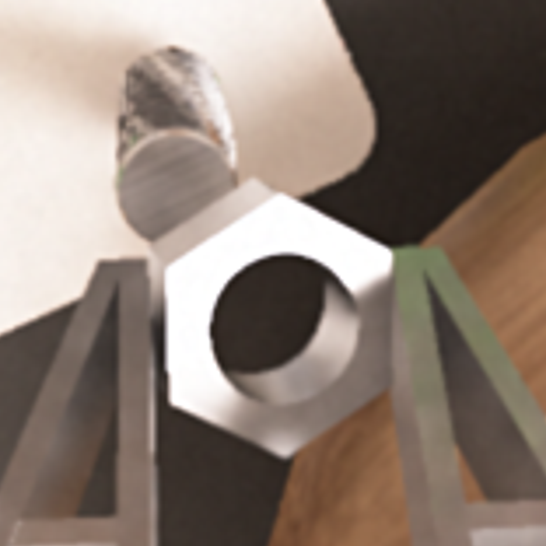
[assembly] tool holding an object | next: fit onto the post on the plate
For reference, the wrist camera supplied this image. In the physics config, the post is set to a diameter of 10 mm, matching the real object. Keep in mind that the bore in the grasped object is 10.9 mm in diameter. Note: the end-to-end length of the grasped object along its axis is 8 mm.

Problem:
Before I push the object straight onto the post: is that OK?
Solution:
Not yet. Swing the object's tail end 11 degrees left and 5 degrees away from the camera, pivoting on its leading end. Shift the object 4.9 mm left and 5.7 mm towards the camera. Then guide it straight on.

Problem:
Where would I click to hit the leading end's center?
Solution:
[254, 302]

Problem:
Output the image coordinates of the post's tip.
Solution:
[176, 190]

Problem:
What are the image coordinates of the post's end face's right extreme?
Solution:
[237, 183]

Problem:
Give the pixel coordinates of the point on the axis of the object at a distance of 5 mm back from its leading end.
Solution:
[270, 316]

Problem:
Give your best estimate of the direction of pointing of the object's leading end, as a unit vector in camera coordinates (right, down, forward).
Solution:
[-0.23, -0.10, 0.97]

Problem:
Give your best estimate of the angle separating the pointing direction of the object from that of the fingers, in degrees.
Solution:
32 degrees

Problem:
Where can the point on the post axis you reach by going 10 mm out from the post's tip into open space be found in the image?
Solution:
[178, 227]

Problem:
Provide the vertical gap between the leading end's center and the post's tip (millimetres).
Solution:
12.2 mm

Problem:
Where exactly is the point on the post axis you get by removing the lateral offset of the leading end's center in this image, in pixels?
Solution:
[179, 235]

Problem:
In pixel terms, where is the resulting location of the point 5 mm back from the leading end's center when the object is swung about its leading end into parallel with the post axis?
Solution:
[258, 324]

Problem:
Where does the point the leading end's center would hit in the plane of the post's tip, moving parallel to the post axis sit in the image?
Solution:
[246, 252]
